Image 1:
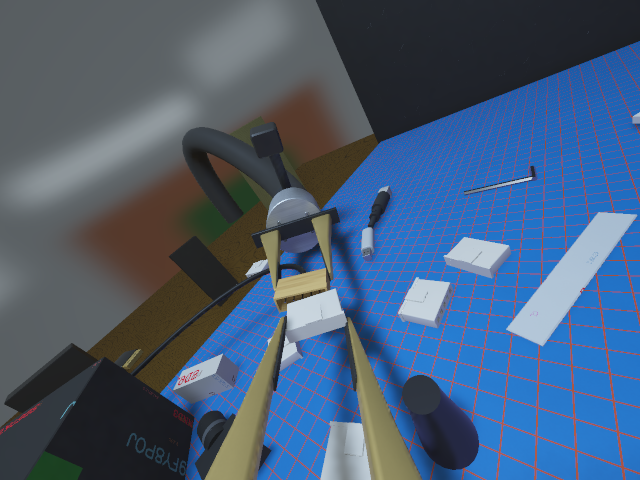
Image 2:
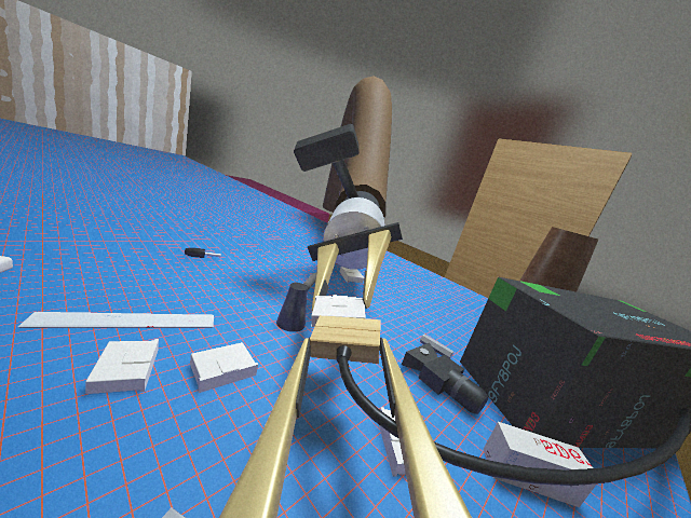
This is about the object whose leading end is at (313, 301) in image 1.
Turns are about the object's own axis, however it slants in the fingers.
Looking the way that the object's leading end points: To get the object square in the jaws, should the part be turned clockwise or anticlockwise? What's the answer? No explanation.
clockwise
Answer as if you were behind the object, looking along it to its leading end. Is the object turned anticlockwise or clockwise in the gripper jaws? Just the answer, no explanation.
anticlockwise
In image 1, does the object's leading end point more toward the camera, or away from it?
away
